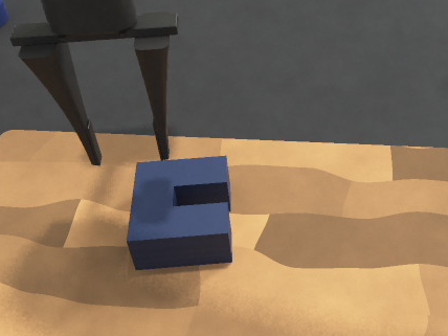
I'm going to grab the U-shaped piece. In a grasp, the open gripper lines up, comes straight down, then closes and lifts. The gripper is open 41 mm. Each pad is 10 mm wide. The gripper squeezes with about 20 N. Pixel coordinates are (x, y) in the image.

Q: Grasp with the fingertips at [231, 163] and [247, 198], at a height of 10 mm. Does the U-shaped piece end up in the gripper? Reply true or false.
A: false
